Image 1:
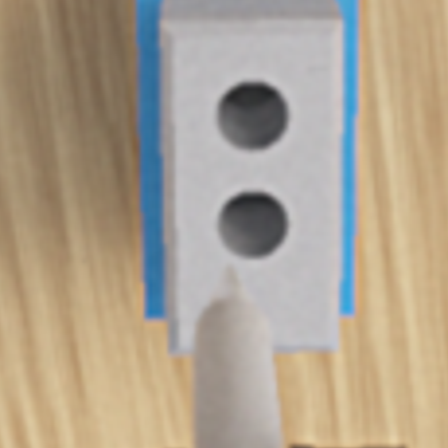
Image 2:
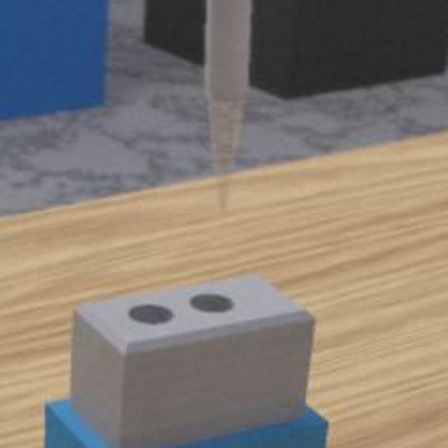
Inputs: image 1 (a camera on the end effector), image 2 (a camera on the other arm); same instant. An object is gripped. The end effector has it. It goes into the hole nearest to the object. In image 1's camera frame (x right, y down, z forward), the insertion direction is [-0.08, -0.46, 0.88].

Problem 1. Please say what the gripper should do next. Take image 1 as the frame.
Tilt the object's rear end 4° to the far side, pivoting on its tip. Shift the object 3 mm right and 1 mm to the far side. Then guide it straight in.
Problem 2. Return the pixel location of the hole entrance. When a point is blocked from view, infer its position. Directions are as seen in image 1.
[252, 224]
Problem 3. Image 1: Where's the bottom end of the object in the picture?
[228, 270]
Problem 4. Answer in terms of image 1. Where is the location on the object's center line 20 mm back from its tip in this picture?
[232, 335]
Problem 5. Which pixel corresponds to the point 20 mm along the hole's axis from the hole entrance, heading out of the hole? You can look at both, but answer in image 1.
[258, 290]
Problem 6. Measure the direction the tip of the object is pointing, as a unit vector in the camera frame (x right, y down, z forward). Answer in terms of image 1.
[-0.08, -0.40, 0.91]
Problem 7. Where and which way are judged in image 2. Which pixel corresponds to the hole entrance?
[211, 303]
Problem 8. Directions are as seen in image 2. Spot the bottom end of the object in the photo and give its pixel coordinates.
[222, 210]
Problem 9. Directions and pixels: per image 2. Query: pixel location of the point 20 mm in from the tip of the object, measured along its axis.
[226, 87]
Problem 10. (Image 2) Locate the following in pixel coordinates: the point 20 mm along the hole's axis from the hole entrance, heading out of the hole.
[221, 189]
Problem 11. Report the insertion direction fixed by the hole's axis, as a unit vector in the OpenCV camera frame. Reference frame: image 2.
[-0.05, 0.89, 0.45]
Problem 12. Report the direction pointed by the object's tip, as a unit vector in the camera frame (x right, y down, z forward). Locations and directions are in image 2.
[0.01, 0.88, 0.48]
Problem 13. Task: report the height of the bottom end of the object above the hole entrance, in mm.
18
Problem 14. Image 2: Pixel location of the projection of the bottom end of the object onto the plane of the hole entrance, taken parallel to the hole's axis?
[213, 310]
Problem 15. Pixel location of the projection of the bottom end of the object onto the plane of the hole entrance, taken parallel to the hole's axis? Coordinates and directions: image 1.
[226, 213]
